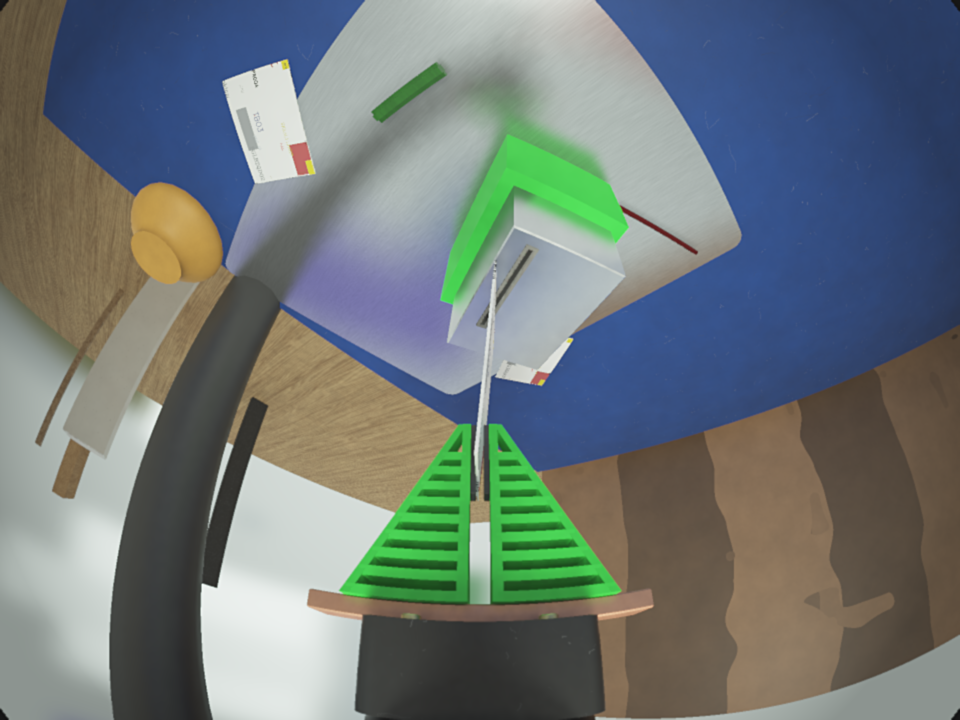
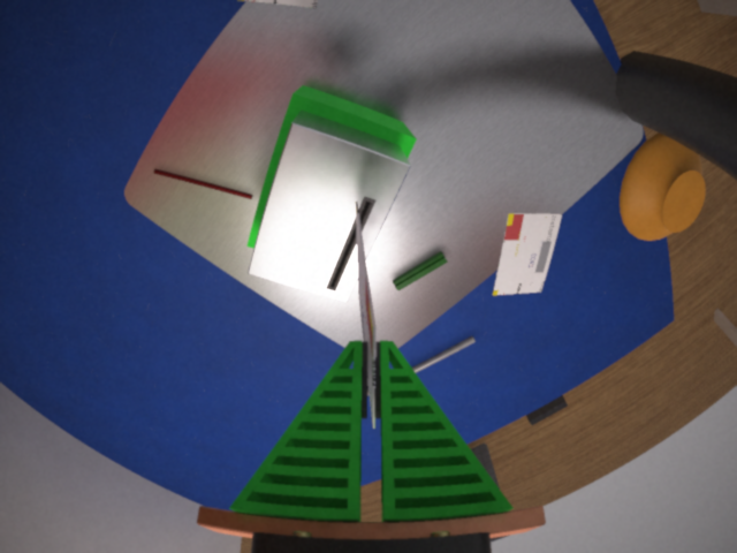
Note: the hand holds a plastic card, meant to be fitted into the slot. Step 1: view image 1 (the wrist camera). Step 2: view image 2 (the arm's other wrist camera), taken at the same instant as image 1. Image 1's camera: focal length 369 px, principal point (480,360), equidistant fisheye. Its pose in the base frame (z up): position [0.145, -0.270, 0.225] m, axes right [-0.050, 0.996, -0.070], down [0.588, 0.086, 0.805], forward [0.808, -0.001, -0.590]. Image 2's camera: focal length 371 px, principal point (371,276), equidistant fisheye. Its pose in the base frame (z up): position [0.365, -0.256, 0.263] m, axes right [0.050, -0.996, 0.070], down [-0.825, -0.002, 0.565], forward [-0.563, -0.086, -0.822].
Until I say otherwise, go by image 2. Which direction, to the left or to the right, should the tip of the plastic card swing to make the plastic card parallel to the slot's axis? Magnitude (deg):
Right, 1°

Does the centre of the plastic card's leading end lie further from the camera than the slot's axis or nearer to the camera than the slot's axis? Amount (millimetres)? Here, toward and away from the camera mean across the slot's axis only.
Nearer, 2 mm

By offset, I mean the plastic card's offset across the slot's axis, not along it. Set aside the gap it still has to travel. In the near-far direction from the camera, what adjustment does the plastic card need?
Move it farther from the camera.

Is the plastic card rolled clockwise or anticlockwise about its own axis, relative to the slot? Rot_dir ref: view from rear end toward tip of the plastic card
Anticlockwise

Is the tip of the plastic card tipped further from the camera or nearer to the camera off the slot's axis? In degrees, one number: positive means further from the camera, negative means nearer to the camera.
-1

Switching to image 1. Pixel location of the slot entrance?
(504,291)

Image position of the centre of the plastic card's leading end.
(494,304)

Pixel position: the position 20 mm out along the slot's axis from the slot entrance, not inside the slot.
(503,322)

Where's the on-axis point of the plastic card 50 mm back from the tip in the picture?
(485,394)

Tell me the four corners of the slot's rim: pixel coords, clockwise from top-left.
(528,250), (532,252), (484,325), (480,324)

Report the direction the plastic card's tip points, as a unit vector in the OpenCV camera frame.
[0.09, -0.80, 0.60]

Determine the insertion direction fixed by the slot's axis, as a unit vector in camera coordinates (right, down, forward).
[0.07, -0.80, 0.59]

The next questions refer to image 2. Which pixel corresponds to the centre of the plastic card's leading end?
(357,250)

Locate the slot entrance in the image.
(348,247)

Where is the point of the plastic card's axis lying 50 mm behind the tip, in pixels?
(365,314)

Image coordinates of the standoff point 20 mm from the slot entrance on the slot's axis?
(349,268)

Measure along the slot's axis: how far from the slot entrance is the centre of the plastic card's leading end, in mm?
7 mm

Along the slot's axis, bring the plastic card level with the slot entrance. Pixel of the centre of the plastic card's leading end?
(357,243)

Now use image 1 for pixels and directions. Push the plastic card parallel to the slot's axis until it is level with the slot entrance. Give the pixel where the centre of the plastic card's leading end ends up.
(494,294)

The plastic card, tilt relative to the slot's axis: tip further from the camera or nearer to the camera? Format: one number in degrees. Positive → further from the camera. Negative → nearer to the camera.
0

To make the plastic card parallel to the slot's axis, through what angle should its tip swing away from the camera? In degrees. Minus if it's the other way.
0

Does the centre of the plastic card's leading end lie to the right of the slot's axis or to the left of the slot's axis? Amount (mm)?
Left, 4 mm
